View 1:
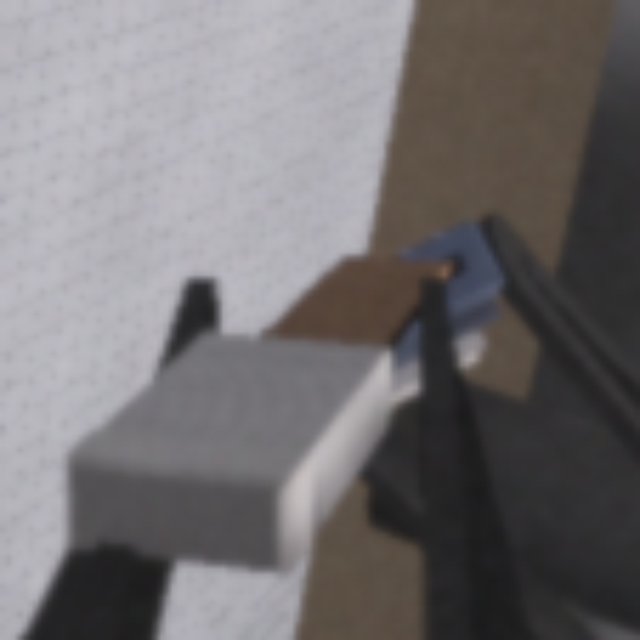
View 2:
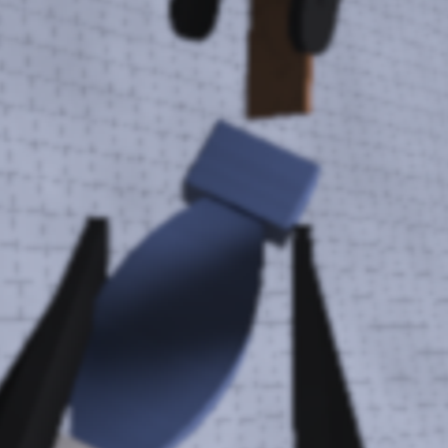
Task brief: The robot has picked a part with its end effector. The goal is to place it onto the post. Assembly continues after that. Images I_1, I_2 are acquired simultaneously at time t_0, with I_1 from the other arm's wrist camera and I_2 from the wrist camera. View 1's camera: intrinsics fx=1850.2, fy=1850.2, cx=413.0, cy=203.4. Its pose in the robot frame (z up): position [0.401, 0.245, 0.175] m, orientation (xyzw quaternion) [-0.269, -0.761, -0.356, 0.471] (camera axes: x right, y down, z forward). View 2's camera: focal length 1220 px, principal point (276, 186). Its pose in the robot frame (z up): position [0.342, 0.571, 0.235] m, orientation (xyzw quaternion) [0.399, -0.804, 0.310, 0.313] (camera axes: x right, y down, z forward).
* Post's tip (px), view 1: (395, 266)
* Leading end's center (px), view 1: (416, 285)
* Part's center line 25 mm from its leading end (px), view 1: (410, 314)
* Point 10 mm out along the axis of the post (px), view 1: (415, 244)
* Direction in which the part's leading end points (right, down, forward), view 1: [0.03, -0.19, -0.98]
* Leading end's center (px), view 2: (267, 152)
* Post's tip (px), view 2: (277, 116)
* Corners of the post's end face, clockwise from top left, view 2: (243, 118), (306, 111), (311, 114), (249, 121)
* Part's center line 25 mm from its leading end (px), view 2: (198, 280)
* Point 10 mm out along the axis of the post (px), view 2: (275, 175)
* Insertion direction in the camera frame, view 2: [0.04, -0.98, 0.19]
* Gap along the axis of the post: 0.71 cm
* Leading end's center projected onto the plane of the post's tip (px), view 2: (269, 110)
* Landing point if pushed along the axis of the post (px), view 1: (402, 301)
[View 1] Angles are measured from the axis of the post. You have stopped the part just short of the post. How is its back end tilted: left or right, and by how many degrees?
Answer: Left, 13°
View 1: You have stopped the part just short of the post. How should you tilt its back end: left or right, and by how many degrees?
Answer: Right, 13°
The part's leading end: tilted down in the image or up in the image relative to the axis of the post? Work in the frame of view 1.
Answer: Up
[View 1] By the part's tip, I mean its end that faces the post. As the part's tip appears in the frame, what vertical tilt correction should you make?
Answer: Tip tilted down
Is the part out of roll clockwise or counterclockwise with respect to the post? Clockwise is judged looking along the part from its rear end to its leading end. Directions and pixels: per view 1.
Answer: Clockwise
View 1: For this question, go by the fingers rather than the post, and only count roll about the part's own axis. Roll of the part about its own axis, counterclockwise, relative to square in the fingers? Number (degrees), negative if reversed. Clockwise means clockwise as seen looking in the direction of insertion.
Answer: -3
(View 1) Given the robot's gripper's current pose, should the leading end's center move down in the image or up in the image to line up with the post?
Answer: Up
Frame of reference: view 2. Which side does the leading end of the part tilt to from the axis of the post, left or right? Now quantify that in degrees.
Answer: 24° right
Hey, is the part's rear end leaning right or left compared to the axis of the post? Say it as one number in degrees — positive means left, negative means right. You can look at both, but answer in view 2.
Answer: 24
